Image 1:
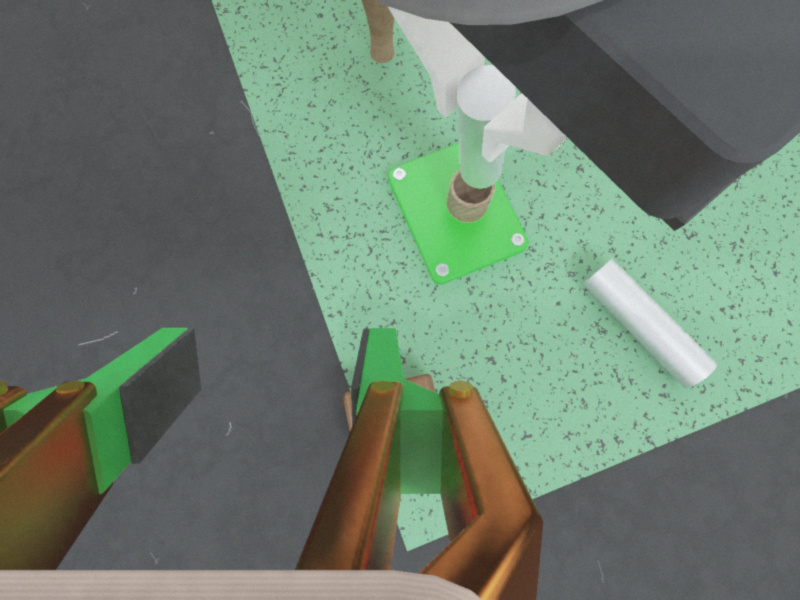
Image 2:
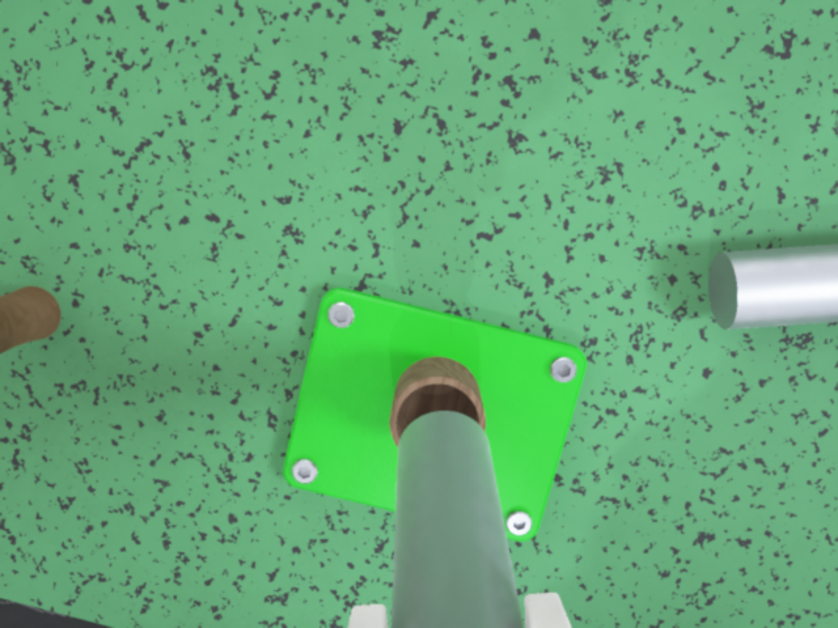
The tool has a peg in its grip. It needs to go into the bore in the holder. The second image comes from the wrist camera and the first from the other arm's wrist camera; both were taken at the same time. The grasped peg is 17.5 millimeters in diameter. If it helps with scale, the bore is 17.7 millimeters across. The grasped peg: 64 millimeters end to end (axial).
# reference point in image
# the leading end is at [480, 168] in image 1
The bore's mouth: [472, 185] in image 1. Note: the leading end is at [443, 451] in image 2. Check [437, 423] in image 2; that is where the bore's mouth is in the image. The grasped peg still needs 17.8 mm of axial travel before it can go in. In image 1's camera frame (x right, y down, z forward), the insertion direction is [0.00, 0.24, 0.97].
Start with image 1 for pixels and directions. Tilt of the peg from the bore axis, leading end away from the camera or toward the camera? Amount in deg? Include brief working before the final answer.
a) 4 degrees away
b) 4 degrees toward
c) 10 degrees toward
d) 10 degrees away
Leading end at [480, 168]
50 mm back along its center line: [484, 114]
If it were straight, that would be at [504, 94]
The difference has a component of 22.2 px toward the camera
At about 2.68 px/mm, that's 22.2 / 2.68 = 8.3 mm
Its back end leans asin(8.3 / 50) = 10° that way, so its leading end points away from the camera
Final answer: d

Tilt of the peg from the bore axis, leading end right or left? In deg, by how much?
Right, 5 degrees
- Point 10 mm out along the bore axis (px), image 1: [475, 175]
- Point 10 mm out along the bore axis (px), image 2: [438, 439]
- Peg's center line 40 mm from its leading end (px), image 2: [455, 602]
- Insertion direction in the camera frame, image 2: [0.02, -0.17, 0.98]
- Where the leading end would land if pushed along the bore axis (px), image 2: [442, 422]
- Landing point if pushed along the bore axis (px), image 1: [474, 187]

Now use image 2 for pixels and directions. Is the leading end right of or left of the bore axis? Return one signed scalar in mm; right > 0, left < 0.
1.1

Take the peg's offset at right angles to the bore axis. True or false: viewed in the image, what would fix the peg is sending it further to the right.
False

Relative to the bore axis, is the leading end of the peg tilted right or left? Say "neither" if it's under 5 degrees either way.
neither

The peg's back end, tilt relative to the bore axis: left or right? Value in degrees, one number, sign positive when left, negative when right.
-1
